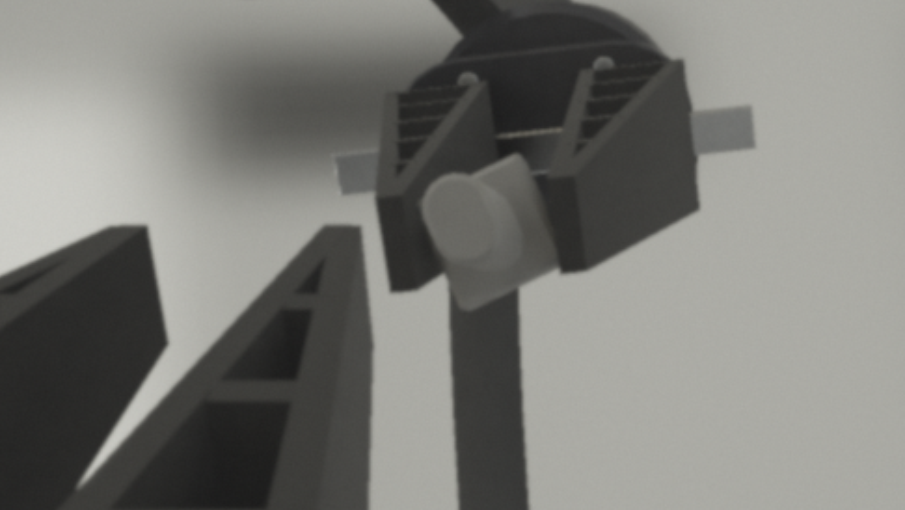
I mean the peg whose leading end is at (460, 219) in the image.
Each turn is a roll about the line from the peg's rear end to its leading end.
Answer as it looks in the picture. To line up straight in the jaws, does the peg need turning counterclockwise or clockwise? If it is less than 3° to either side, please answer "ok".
clockwise
